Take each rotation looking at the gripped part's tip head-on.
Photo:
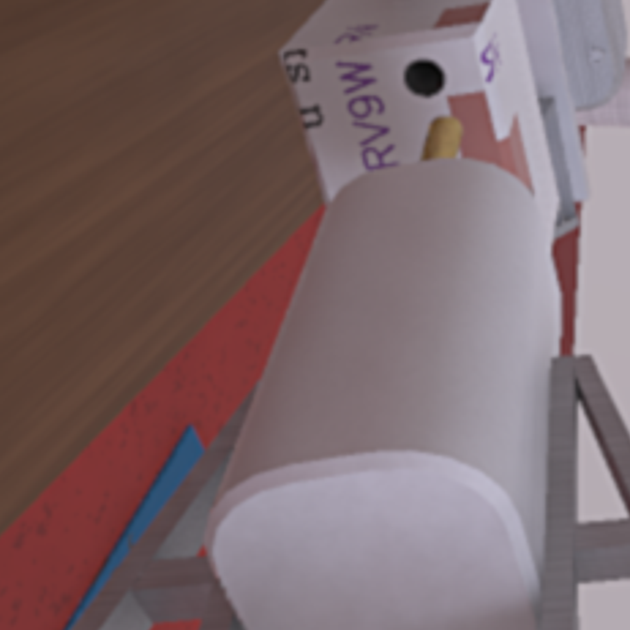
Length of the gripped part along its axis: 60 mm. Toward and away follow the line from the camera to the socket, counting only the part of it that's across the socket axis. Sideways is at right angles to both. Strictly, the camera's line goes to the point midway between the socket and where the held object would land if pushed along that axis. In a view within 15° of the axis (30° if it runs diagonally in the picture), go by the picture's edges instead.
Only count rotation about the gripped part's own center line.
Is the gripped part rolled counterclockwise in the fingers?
no
